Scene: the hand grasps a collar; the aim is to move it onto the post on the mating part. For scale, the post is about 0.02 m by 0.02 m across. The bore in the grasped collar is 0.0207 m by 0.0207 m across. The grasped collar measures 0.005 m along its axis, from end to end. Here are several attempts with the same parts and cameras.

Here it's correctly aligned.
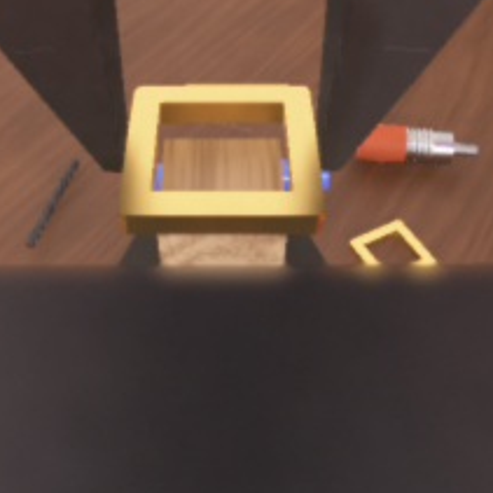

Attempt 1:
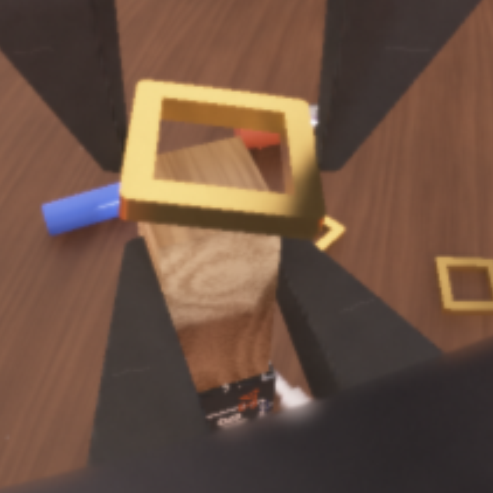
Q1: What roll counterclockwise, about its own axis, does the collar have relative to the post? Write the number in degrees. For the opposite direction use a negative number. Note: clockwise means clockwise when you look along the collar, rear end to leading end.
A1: -18
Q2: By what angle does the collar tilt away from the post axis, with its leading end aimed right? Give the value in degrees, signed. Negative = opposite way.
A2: -9
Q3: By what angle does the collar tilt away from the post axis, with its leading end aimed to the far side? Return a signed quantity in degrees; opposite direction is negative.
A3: -3
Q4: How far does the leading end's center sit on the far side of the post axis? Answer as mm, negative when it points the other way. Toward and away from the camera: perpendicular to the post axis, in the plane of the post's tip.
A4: 1.2
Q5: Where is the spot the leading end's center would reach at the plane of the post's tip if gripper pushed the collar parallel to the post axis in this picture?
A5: (220, 181)

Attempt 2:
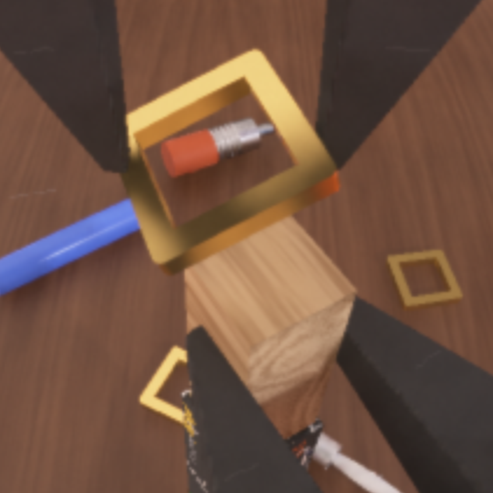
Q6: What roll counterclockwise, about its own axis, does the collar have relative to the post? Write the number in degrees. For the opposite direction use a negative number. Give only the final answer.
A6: -11
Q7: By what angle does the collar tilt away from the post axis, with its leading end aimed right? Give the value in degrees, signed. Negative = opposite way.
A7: 17
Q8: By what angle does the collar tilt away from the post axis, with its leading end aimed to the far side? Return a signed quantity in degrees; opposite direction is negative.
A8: 14
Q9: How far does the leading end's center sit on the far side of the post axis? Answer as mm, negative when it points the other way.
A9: 12.5
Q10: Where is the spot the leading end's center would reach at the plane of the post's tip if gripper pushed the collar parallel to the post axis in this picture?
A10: (218, 211)

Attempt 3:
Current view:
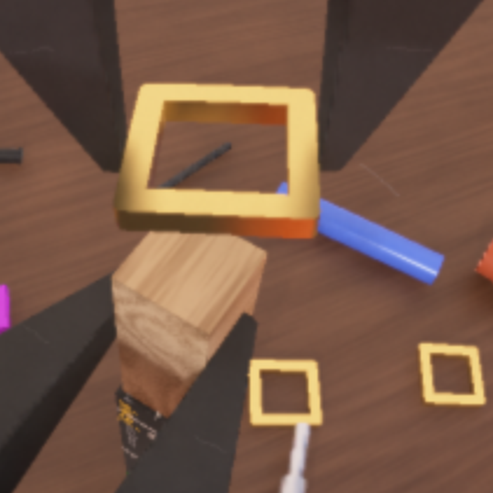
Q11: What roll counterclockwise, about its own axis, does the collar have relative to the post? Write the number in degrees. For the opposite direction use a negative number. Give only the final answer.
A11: 27
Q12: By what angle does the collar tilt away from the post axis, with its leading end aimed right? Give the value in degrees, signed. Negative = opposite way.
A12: 5
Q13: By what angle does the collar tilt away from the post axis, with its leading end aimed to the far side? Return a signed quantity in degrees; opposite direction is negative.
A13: -3
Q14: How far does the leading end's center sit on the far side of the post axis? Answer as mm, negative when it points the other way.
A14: 6.3
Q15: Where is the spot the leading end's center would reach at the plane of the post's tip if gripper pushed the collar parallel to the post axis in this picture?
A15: (212, 237)

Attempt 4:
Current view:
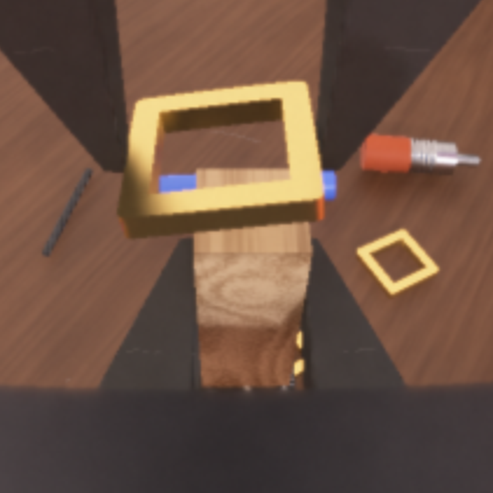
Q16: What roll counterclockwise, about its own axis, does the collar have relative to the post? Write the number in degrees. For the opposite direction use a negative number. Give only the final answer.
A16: 0
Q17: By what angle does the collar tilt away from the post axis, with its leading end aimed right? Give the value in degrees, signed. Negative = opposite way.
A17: 8
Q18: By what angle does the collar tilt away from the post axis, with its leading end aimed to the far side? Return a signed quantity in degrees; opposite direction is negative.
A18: -4
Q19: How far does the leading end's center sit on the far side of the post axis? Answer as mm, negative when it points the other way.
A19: -3.6
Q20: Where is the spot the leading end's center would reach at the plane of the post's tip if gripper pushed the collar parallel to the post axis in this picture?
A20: (224, 223)

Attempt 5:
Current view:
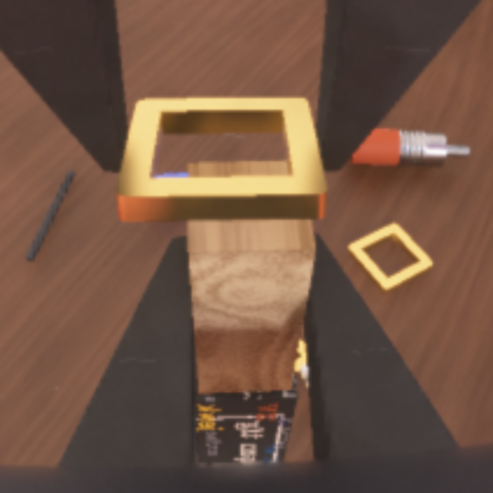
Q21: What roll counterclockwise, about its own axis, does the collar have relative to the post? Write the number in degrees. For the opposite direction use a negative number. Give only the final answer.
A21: -2
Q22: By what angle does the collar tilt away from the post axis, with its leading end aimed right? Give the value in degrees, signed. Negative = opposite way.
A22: 1
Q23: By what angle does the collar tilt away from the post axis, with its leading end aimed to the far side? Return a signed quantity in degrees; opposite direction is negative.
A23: -12
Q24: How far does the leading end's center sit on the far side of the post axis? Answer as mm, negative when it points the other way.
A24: 0.9
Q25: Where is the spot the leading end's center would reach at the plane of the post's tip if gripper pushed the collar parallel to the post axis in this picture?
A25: (222, 198)

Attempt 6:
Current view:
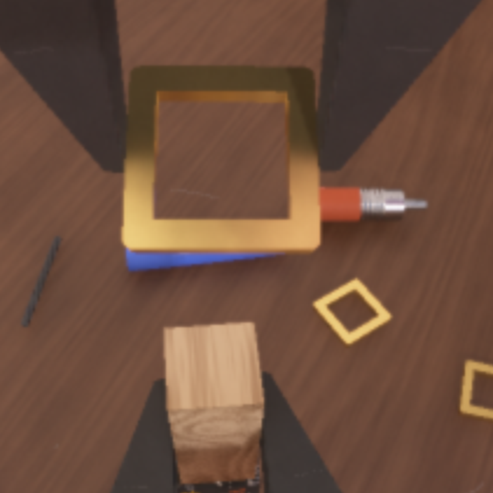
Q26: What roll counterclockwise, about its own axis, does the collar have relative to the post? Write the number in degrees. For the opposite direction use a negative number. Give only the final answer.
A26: -5
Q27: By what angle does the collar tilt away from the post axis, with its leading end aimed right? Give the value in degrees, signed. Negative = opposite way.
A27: 0
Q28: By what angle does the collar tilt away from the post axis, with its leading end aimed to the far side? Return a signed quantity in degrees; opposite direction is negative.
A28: 29
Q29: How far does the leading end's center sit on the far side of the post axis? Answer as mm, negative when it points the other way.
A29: 8.0
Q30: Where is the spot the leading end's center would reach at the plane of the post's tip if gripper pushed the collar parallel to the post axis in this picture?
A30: (222, 332)

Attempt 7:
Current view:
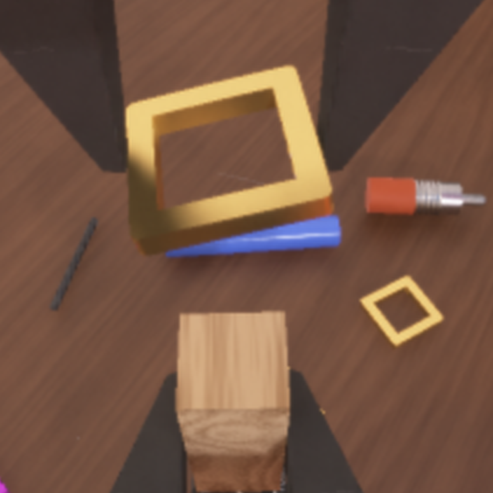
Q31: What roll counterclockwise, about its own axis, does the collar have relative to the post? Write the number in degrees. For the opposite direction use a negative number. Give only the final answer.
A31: 6
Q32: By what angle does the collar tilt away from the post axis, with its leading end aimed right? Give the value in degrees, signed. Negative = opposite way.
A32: 10
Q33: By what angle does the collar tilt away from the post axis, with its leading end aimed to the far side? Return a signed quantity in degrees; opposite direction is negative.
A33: 3
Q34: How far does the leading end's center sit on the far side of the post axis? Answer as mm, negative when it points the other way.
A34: 16.9
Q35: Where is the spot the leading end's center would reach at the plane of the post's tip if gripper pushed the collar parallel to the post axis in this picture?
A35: (231, 283)
